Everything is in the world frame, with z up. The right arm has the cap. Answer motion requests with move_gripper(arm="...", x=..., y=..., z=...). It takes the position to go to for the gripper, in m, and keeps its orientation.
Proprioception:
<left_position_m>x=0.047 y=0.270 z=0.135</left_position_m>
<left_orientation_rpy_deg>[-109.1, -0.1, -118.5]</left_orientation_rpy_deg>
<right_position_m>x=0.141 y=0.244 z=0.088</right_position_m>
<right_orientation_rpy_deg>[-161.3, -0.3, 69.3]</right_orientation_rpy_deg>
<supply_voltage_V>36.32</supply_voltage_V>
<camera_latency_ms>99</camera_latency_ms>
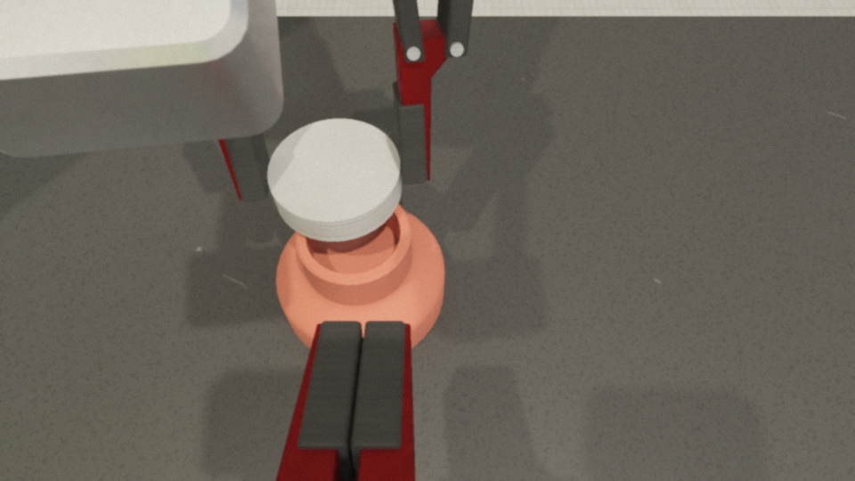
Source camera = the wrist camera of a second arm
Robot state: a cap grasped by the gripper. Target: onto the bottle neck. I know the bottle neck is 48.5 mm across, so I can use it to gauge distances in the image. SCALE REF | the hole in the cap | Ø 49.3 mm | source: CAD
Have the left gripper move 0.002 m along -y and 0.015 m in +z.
move_gripper(arm="left", x=0.047, y=0.268, z=0.150)
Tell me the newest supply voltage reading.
36.32 V
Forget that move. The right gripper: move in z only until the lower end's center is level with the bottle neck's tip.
move_gripper(arm="right", x=0.141, y=0.244, z=0.084)
